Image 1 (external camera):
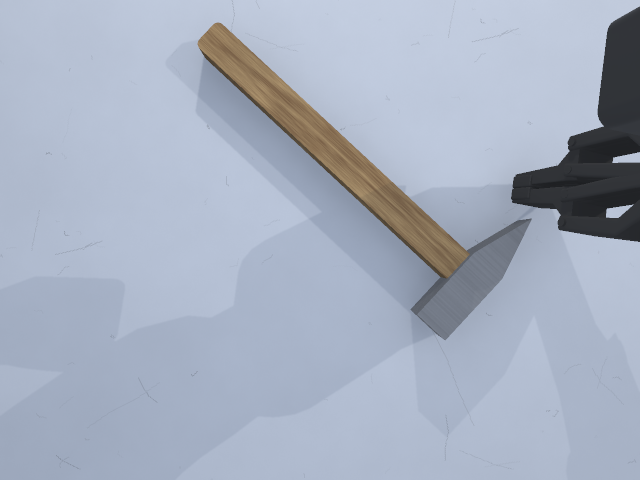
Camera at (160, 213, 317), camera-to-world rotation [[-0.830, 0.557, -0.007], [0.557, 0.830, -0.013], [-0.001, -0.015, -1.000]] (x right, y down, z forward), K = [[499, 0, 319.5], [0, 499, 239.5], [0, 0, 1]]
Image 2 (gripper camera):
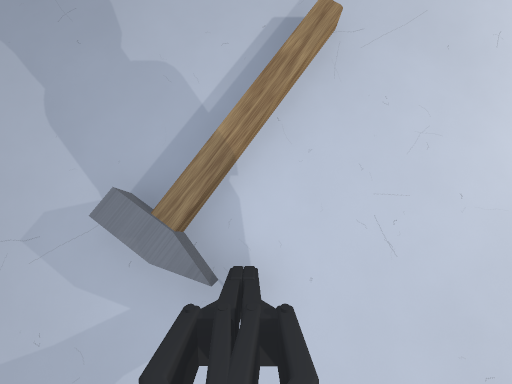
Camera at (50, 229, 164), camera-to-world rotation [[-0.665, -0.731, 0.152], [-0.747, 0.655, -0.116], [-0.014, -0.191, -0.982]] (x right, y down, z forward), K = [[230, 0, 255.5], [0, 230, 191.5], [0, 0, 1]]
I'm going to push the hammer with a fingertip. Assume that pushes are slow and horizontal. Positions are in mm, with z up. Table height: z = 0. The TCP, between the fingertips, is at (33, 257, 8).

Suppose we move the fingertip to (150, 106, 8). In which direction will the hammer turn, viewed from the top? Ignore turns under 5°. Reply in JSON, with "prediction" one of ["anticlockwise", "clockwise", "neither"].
{"prediction": "anticlockwise"}

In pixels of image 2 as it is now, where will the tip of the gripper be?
(289, 36)
